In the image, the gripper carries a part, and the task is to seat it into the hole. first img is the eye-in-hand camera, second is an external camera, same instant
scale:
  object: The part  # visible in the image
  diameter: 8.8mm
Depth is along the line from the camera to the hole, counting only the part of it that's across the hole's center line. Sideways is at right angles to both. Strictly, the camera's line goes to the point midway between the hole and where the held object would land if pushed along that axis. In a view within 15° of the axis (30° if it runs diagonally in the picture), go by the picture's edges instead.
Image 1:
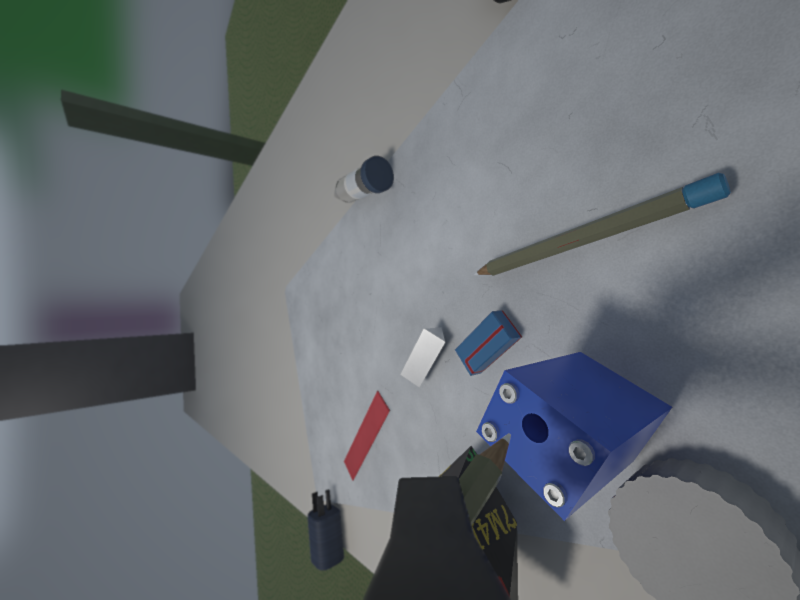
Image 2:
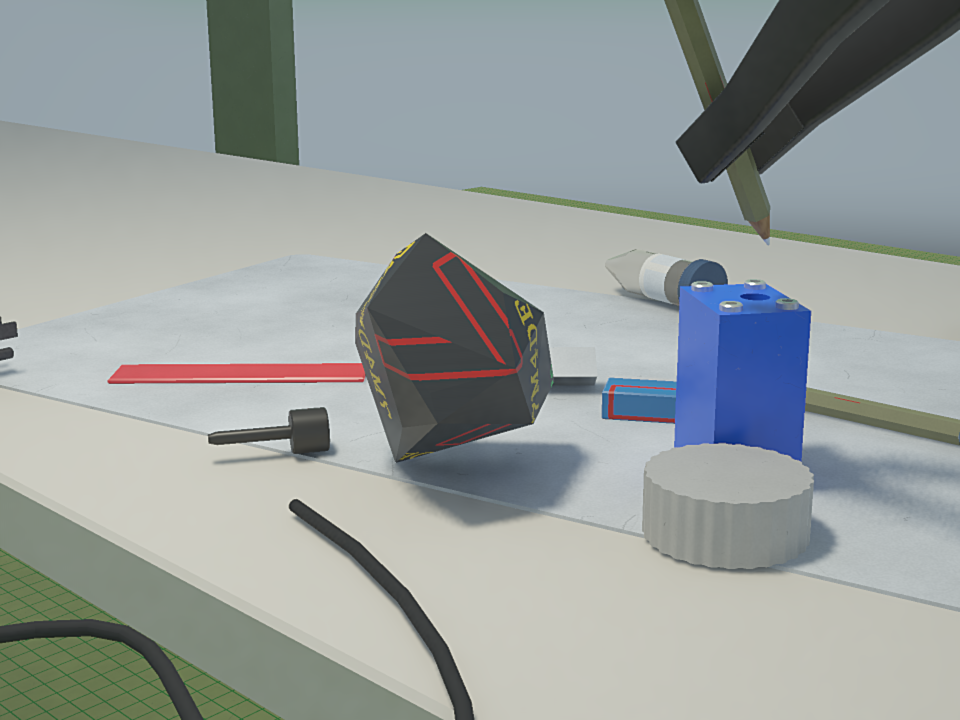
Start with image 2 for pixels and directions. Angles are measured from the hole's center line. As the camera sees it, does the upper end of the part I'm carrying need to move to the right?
Yes
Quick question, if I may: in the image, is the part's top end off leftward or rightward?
It is off 19° leftward.
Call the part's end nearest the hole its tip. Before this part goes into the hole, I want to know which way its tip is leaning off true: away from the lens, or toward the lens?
Away from the lens
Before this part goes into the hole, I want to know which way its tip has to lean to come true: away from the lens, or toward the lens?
Toward the lens
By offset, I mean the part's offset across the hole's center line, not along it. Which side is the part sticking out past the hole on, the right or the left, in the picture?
right
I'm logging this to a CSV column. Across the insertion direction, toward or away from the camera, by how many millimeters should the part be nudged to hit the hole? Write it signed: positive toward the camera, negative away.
0.9
